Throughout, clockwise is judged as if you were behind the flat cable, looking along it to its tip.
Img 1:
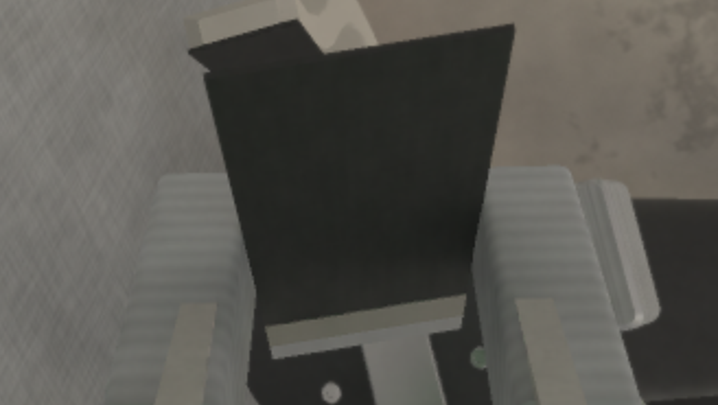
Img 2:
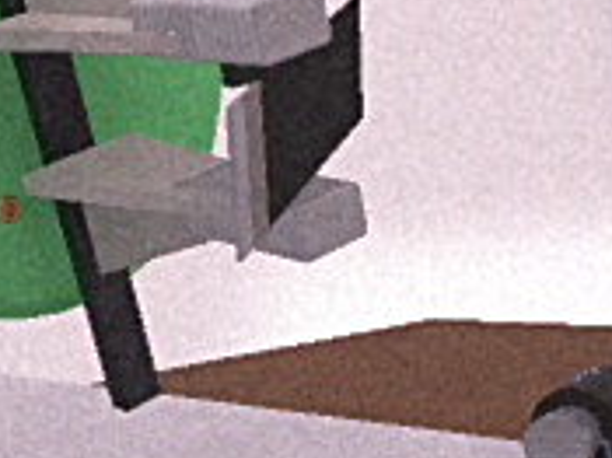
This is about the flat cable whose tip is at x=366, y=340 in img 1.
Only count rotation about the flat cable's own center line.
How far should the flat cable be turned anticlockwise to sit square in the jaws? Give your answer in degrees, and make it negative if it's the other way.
-8.9
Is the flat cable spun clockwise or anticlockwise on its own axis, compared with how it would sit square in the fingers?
Anticlockwise
